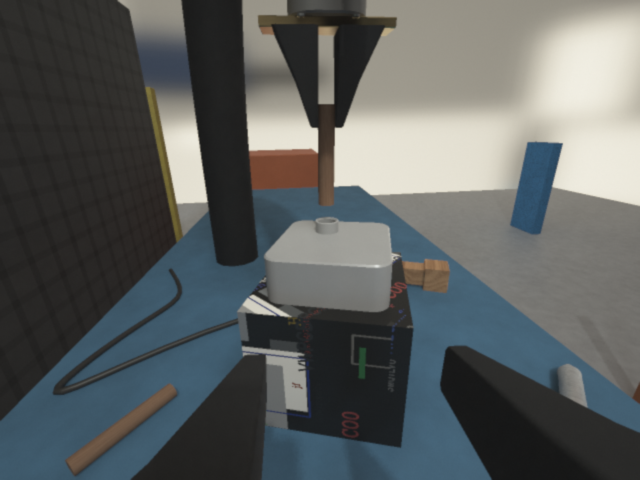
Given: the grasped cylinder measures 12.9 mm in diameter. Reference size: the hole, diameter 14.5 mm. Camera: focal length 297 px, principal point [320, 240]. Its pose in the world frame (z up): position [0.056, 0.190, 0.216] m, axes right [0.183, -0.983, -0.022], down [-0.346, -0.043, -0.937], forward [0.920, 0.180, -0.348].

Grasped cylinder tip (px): [326, 203]
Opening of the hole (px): [326, 220]
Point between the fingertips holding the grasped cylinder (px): [326, 127]
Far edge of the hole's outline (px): [326, 217]
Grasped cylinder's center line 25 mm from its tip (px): [326, 173]
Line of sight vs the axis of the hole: 73.4°
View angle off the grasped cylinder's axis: 73.3°
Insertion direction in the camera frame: [0.02, 0.94, 0.35]
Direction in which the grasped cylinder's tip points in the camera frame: [0.01, 0.92, 0.40]
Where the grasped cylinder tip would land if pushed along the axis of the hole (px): [326, 218]
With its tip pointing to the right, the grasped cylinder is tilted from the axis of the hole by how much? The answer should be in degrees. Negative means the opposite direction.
-1.0
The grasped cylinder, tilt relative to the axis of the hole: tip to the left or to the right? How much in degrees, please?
1.0° left
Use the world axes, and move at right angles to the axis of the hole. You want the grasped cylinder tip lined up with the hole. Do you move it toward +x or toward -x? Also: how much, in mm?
Hard to tell from this view: probably between 13.0 mm -x and 2.0 mm -x. A closer look or another angle would help.
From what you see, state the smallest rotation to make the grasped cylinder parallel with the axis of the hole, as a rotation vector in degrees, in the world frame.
[-2, 3, 0]
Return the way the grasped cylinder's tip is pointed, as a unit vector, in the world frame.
[0.05, 0.03, -1.00]
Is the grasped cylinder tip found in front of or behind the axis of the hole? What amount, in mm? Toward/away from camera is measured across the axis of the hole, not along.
Unclear from this view: somewhere between 2.0 mm behind and 15.0 mm behind. I'd look again from closer, or from another side.
